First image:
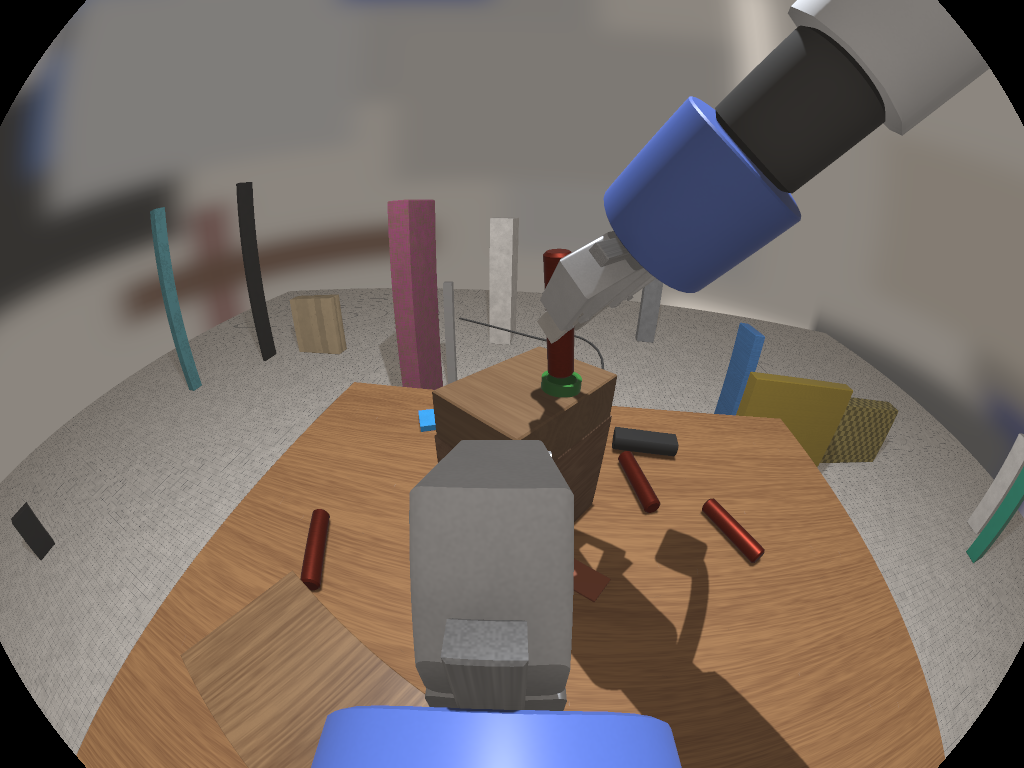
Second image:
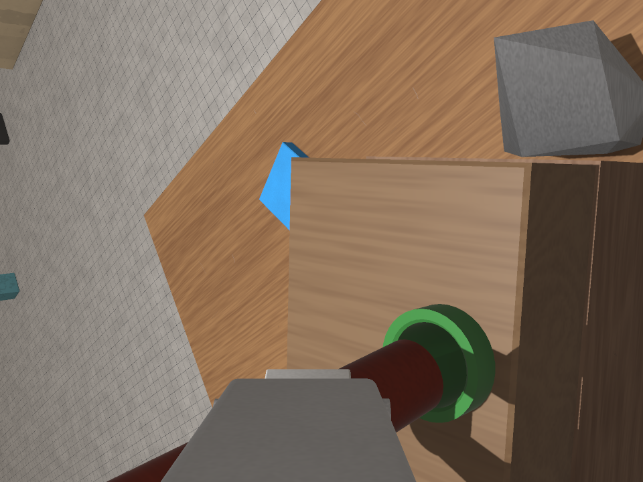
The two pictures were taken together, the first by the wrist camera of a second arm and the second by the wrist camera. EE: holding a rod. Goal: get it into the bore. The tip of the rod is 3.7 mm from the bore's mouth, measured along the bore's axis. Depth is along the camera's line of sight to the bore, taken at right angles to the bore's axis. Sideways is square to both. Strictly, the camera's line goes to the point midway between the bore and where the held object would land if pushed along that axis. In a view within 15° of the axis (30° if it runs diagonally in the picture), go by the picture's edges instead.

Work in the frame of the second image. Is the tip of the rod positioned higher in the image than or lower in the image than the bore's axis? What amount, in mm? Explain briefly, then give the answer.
Tip at [416, 372], bore at [426, 365]
Gap along the axis ≈ 3.7 mm
Pushed straight in, it lands at [425, 369]
Its miss has a component of 3.2 px toward the bottom of the picture
Scale that way ≈ 4.05 px/mm
Offset = 3.2 / 4.05 = 0.8 mm
=> 0.8 mm lower
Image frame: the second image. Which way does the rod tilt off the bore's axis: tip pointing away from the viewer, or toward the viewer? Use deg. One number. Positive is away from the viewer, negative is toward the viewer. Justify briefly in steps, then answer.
If it were straight, the rod would be seen about 39° from end-on
It's seen about 44° from end-on
Its tail end leans 44 - 39 = 5° away from the viewer, so its tip points toward the viewer
=> -5
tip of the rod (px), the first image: [560, 373]
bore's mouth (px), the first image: [561, 377]
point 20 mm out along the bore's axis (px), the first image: [564, 351]
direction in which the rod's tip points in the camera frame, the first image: [0.08, 0.84, 0.54]
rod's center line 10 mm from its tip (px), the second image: [391, 387]
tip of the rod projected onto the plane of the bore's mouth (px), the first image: [560, 377]
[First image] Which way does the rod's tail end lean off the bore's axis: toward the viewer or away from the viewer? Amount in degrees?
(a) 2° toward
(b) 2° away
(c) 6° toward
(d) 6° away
c
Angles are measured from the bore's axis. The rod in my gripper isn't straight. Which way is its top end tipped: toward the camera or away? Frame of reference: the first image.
Toward the camera.
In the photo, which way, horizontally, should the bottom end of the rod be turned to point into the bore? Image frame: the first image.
Left
